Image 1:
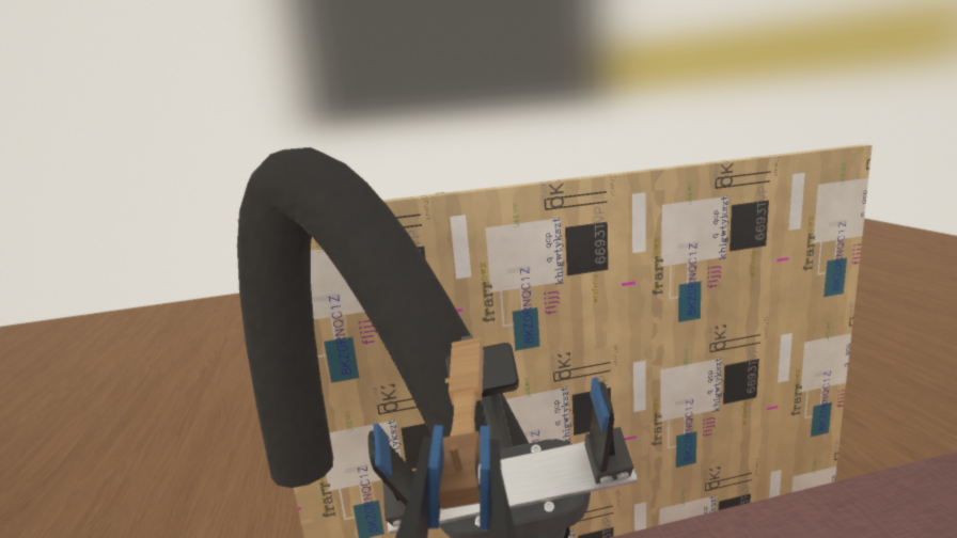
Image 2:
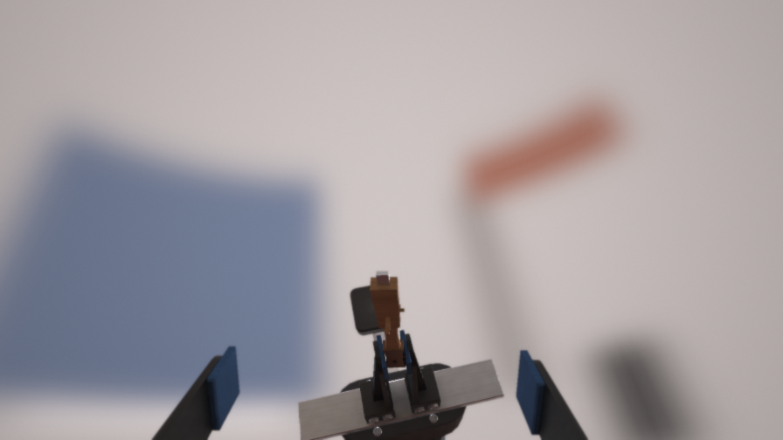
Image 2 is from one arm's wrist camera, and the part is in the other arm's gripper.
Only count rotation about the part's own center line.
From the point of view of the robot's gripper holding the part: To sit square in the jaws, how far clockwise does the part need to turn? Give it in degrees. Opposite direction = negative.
13
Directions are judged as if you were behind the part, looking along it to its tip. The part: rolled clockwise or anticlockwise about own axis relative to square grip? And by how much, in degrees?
13° anticlockwise
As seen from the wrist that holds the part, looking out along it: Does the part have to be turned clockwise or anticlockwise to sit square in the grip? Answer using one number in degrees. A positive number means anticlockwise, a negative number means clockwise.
-13
